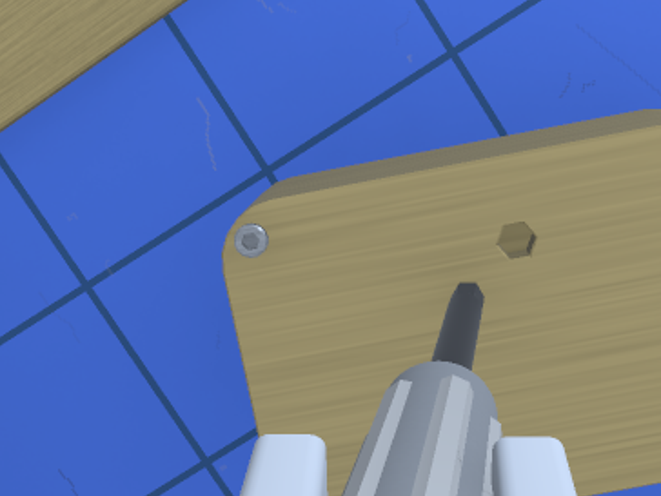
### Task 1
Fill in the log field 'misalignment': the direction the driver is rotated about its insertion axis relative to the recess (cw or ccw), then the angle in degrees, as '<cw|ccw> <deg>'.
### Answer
cw 12
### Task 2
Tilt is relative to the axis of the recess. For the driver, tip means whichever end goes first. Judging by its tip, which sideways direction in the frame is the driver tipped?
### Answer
Right
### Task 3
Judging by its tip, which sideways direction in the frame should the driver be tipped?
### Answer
Left
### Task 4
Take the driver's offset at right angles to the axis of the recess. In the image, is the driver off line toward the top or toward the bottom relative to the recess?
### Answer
Toward the bottom
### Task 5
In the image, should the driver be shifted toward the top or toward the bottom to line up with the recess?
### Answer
Toward the top
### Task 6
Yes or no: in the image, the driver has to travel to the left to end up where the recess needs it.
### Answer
No
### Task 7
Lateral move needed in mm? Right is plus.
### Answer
7 mm
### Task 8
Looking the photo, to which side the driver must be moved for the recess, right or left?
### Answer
Right
